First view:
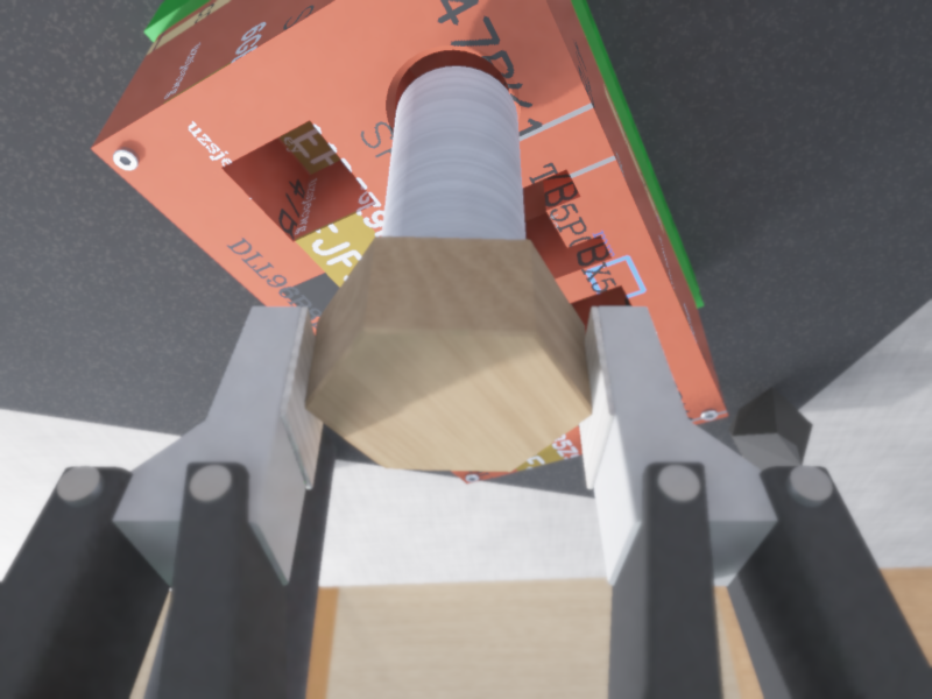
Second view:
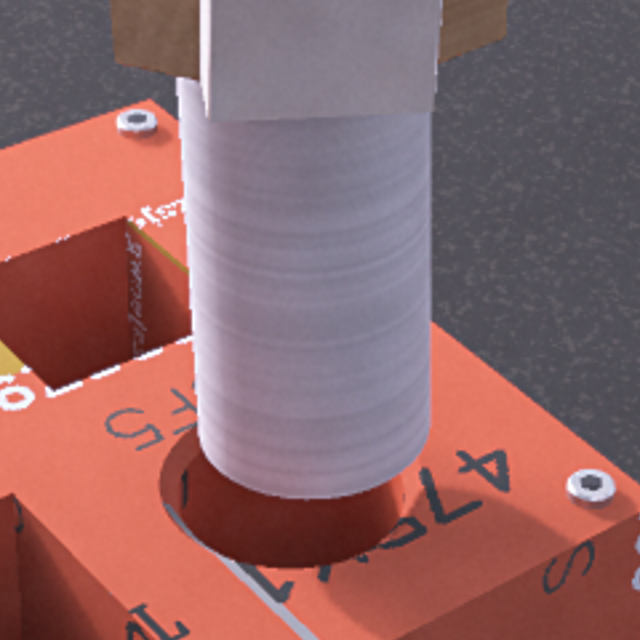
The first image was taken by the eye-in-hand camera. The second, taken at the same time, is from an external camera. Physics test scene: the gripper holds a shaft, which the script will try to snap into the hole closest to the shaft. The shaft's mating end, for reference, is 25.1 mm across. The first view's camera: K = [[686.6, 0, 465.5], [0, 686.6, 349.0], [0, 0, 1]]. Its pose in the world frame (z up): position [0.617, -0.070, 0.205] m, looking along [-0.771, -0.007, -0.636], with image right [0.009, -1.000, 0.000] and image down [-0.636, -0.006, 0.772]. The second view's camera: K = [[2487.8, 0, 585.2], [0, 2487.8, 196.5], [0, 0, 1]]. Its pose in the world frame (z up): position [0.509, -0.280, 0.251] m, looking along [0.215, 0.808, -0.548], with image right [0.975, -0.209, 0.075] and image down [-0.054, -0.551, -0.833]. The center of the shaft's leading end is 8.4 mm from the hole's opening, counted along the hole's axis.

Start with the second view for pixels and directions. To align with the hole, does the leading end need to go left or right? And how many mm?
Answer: Left, 2 mm
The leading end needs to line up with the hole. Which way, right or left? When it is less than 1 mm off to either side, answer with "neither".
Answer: Left
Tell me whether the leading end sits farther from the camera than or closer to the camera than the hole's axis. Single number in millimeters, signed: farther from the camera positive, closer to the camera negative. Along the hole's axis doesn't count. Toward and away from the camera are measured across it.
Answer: -1
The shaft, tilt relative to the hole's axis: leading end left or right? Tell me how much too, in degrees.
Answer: Right, 2 degrees
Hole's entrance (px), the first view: (453, 110)
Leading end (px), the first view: (457, 123)
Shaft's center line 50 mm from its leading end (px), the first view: (451, 306)
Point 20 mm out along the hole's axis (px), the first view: (452, 166)
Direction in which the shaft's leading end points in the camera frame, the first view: [0.01, -0.79, 0.61]
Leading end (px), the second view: (315, 424)
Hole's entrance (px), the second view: (292, 480)
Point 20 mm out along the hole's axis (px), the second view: (293, 335)
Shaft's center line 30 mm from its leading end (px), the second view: (308, 194)
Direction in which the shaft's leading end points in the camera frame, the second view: [-0.04, 0.83, 0.55]
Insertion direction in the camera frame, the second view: [-0.08, 0.83, 0.55]
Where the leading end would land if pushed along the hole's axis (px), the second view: (313, 483)
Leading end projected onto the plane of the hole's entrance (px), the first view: (457, 101)
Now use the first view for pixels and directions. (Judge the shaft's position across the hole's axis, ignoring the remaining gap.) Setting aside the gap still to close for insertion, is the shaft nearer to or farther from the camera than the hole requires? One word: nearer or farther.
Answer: nearer
